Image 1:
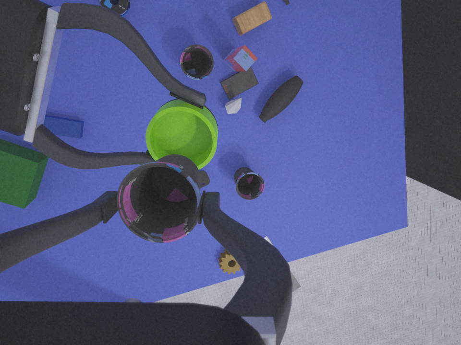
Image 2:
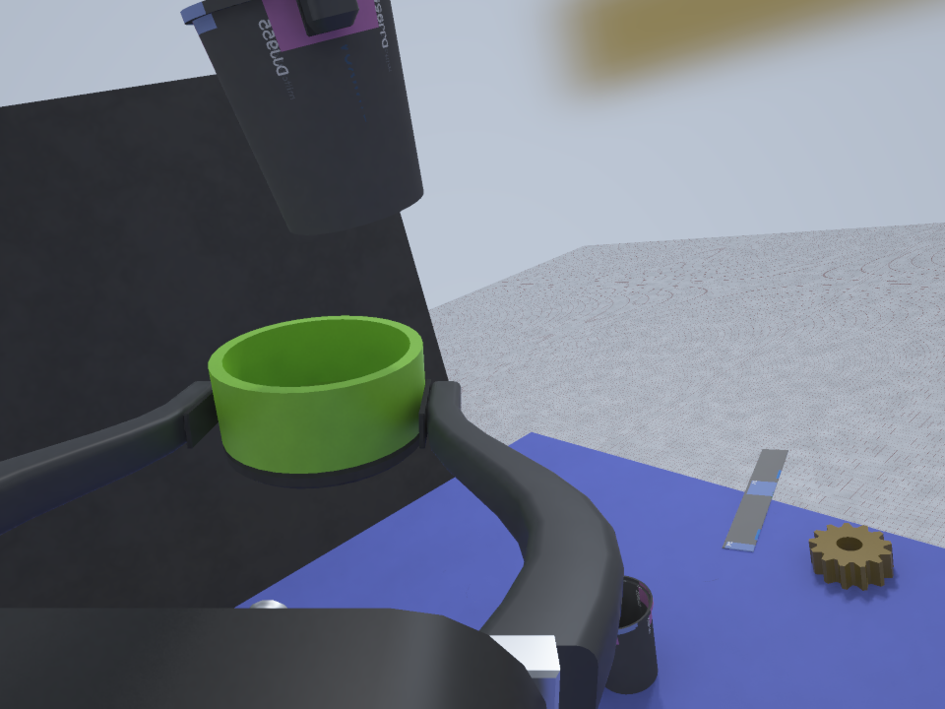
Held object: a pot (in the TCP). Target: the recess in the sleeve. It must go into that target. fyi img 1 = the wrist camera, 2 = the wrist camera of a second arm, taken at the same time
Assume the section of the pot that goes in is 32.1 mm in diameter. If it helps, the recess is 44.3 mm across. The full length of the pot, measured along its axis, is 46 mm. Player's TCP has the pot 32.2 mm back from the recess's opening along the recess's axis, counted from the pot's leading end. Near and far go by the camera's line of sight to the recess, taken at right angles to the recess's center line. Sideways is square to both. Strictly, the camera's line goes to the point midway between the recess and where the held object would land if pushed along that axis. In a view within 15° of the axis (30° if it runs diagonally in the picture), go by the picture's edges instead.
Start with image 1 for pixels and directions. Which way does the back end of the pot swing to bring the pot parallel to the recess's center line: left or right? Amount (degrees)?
right, 5 degrees

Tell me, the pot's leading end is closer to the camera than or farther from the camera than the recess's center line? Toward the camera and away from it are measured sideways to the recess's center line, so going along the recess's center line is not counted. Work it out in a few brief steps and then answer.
Image 1: leading end at (175,178), recess at (181,141)
Image 2: leading end at (356,209), recess at (318,348)
Let g be the gap along the axis, d the offset away from image 1's camera, and s the offset to the right in image 1
s ≈ 4.4 mm
In image 1 it looks 23.6 mm out along the axis: 0.4 g + 0.92 d - 0.02 s = 23.6
In image 2 it looks 31.1 mm out along the axis: 0.94 g - 0.06 d + 0.34 s = 31.1
Solving: g = 32.2 mm, d = 11.7 mm
Answer: farther

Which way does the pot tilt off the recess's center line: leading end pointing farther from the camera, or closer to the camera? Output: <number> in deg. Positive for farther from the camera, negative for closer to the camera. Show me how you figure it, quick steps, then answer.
If it were straight, the pot would be seen about 30° from end-on
It's seen about 19° from end-on
Its back end leans 30 - 19 = 11° closer to the camera, so its leading end points farther from the camera
Answer: 11
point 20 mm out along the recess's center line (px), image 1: (177,153)
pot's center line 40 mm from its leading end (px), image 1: (161,200)
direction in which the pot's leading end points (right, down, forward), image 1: [0.01, -0.25, 0.97]
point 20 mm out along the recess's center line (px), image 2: (308,267)
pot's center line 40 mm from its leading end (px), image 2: (297,19)
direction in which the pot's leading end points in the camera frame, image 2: [0.22, 0.86, 0.46]
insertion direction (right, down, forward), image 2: [0.03, 0.93, 0.37]
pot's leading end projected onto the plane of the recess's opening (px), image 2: (368,339)
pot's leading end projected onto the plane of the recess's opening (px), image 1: (182,157)

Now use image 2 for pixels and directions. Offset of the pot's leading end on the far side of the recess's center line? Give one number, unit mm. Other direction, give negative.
2.9

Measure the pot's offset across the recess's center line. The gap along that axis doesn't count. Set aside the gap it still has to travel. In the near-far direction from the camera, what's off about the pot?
It's too far from the camera.
